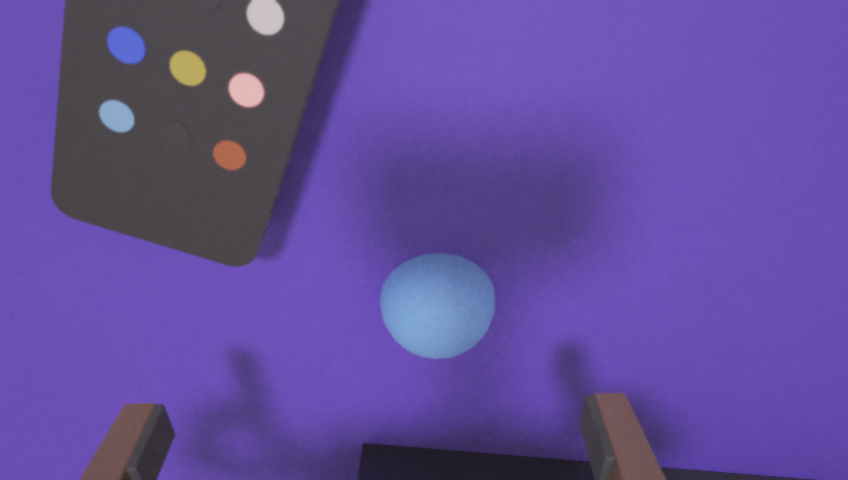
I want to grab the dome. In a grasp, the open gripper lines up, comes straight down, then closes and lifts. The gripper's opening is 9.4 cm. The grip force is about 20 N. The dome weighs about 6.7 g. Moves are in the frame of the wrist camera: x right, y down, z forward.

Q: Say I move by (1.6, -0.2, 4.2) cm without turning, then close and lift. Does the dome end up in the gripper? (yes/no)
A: no
